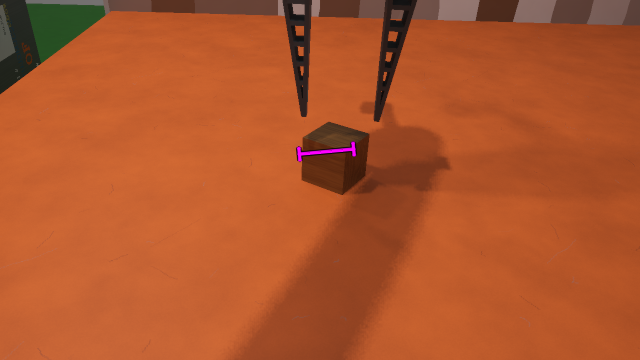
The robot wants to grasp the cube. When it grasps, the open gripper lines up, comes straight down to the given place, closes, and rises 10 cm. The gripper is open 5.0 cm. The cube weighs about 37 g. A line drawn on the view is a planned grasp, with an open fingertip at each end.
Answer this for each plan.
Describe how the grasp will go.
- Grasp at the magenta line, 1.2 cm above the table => It slips out as the fingers close.
